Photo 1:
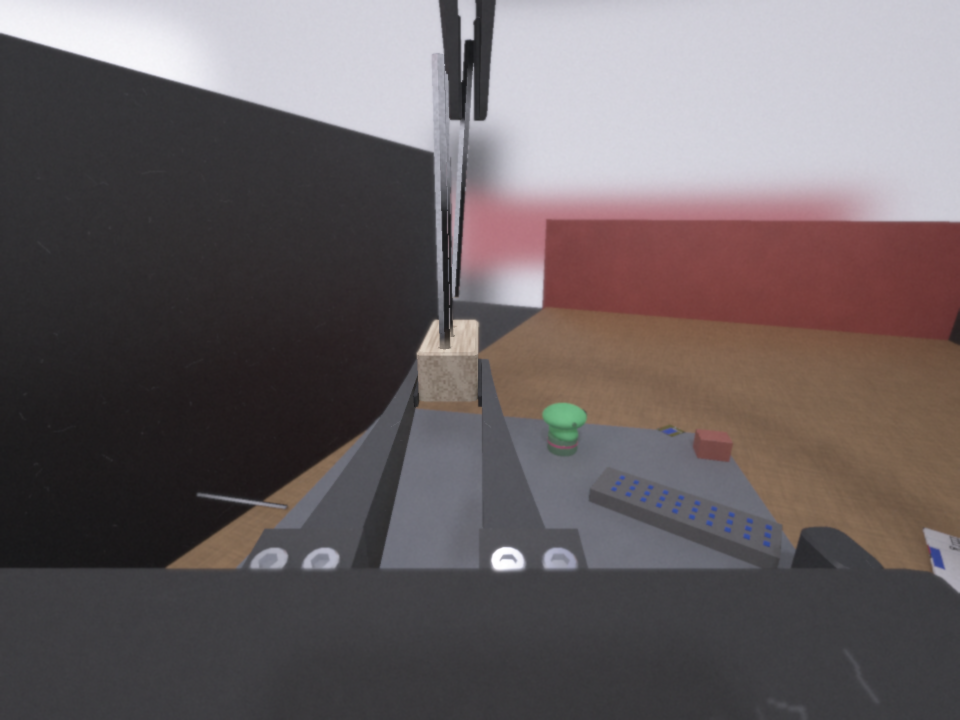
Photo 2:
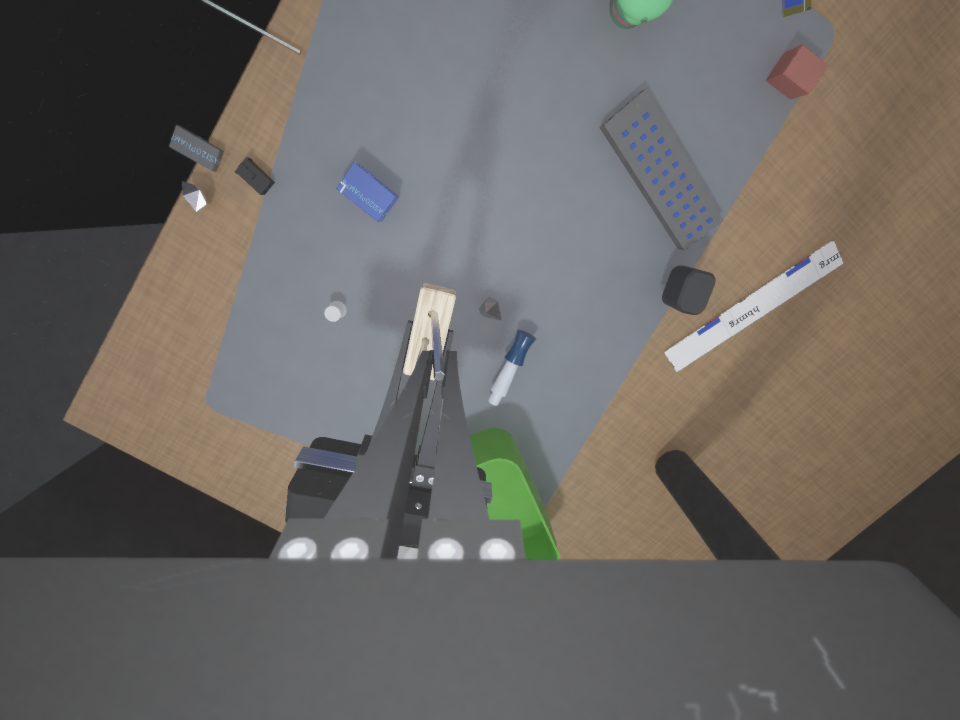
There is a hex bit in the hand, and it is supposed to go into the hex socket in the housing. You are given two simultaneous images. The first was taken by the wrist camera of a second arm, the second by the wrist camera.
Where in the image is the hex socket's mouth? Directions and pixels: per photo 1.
(451, 326)
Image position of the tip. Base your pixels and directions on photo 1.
(454, 297)
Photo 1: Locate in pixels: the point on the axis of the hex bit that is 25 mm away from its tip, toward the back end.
(458, 230)
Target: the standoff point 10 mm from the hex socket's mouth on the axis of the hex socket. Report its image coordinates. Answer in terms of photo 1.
(450, 300)
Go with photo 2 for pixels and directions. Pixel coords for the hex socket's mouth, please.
(431, 314)
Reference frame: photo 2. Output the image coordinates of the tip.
(434, 314)
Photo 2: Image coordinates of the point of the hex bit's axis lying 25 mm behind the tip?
(435, 327)
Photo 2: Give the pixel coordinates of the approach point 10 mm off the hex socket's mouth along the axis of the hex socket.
(430, 318)
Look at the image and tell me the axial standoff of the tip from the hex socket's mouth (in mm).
10.7
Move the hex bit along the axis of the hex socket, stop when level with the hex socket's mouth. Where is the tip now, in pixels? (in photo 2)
(435, 309)
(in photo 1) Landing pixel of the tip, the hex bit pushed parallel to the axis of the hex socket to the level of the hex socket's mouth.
(455, 324)
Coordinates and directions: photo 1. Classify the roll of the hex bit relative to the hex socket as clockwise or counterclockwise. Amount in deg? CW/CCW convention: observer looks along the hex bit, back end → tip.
Can't tell exactly from this view: probably between 26.0 deg clockwise and 7.0 deg counterclockwise. A closer look or another angle would help.
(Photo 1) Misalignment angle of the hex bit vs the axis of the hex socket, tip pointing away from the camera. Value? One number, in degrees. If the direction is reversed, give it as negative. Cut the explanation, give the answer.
0.5
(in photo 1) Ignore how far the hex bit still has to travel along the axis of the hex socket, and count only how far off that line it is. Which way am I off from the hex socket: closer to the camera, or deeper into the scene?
Deeper into the scene.
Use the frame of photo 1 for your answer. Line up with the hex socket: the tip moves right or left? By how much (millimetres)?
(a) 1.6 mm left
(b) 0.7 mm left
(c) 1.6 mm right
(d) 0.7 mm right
a
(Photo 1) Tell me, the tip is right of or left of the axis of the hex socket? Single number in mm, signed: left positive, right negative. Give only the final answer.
-1.6
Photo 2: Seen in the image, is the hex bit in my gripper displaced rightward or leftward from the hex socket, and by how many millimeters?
Rightward, 2.1 mm
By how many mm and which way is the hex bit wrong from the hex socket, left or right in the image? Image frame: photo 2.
2.1 mm right
